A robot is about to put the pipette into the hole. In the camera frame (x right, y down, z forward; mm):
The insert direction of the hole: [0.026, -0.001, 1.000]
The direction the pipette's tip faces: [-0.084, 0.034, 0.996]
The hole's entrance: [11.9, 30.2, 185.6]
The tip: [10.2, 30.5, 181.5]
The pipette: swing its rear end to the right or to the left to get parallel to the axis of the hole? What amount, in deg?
left, 6 degrees

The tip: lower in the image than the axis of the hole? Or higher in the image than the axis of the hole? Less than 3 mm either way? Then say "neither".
neither

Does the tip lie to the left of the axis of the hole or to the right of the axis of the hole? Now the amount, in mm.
left, 1.6 mm

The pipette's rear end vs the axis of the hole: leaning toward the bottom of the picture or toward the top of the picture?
up
